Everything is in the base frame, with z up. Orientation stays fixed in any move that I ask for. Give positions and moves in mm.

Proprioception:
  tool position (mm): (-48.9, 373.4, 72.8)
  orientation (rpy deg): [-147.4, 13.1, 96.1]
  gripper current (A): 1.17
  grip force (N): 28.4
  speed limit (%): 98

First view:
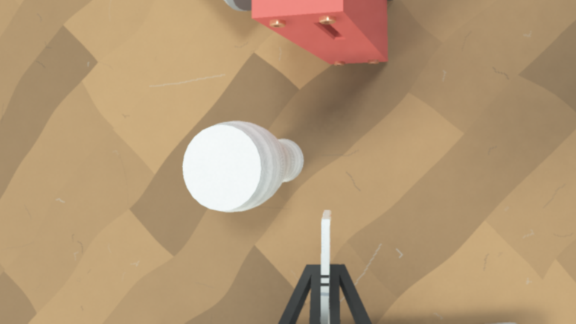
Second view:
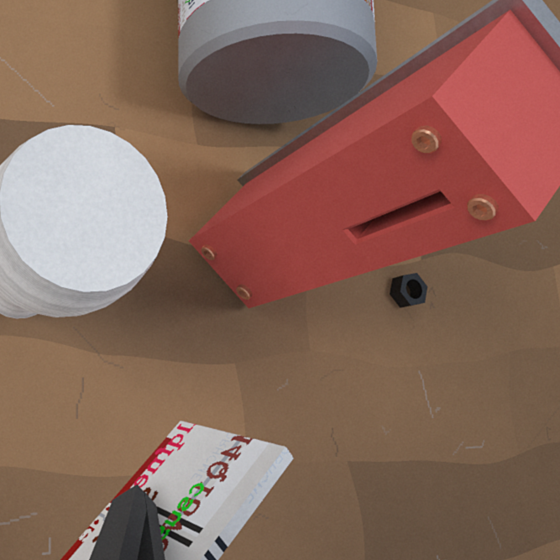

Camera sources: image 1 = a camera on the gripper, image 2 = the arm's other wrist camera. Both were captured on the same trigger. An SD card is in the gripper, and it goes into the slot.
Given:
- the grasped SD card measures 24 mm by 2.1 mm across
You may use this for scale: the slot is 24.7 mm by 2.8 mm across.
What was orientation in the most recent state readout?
[-147.4, 13.1, 96.1]
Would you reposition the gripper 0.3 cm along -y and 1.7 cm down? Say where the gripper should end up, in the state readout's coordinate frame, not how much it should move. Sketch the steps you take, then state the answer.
Now at (-48.9, 373.4, 72.8)
Move by (0.0, -3.0, -17.0)
x: -48.9 + 0.0 = -48.9
y: 373.4 - 3.0 = 370.4
z: 72.8 - 17.0 = 55.8
So: (-48.9, 370.4, 55.8)
